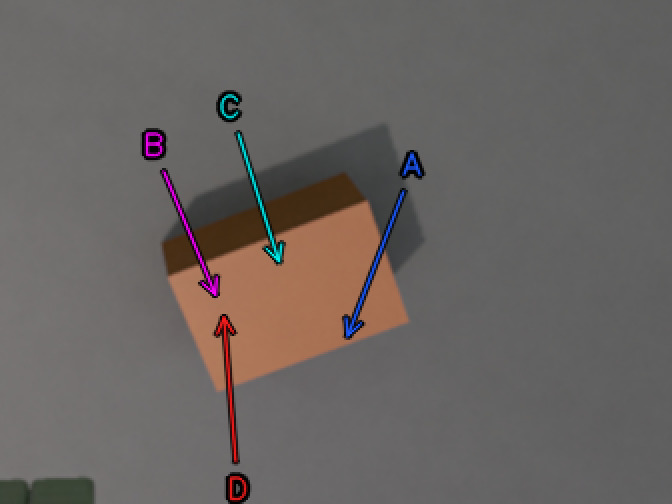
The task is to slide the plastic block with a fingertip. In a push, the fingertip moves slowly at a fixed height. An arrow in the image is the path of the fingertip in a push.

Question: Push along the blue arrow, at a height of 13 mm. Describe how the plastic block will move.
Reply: It slides, and turns clockwise by about 30° (seen from above).
